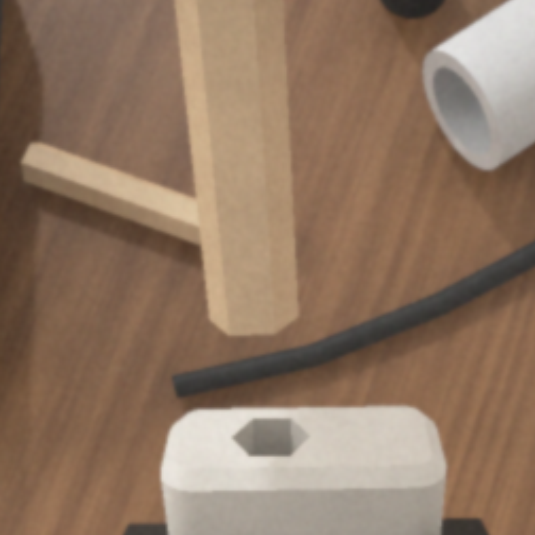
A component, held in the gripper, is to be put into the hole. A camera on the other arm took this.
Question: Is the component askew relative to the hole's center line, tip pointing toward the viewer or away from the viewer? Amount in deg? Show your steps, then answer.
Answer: If it were straight, the component would be seen about 64° from end-on
It's seen about 66° from end-on
Its back end leans 66 - 64 = 2° away from the viewer, so its tip points toward the viewer
Final answer: Toward, 2°

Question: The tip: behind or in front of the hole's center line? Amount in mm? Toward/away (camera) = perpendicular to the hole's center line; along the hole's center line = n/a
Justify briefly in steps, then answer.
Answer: Tip at (254, 318), hole at (270, 436)
Gap along the axis ≈ 19.6 mm
Pushed straight in, it lands at (260, 458)
Its miss has a component of 21.2 px toward the viewer
Scale that way ≈ 4.36 px/mm
Offset = 21.2 / 4.36 = 4.9 mm
Final answer: In front, 4.9 mm
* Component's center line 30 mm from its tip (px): (231, 31)
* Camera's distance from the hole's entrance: 11.2 cm
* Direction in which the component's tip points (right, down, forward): [0.04, 0.85, 0.52]
